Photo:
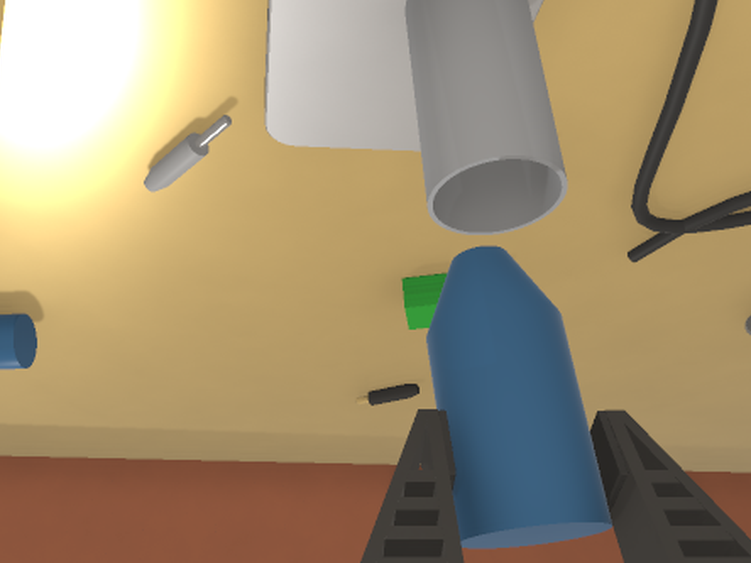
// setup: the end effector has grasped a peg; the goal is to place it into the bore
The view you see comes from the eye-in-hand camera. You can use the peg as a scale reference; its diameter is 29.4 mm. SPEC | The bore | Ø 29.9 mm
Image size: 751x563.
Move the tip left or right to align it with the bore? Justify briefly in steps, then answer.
Tip at [479, 260], bore at [496, 198]
Gap along the axis ≈ 15.1 mm
Pushed straight in, it lands at [471, 205]
Its miss has a component of 25.8 px left
Scale that way ≈ 4.34 px/mm
Offset = 25.8 / 4.34 = 5.9 mm
=> right

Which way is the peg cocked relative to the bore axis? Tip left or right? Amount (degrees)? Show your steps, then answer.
Tip at [479, 260]
50 mm back along its center line: [521, 478]
If it were straight, that would be at [511, 478]
The difference has a component of 10.5 px right
At about 5.14 px/mm, that's 10.5 / 5.14 = 2.0 mm
Its back end leans asin(2.0 / 50) = 2° that way, so its tip points left
=> 2° left

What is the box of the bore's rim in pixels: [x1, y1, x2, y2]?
[433, 159, 562, 232]

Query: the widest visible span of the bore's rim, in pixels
131

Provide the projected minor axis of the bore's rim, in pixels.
70

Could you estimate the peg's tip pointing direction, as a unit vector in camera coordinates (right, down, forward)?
[-0.08, -0.90, 0.42]

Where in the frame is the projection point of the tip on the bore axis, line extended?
[505, 254]
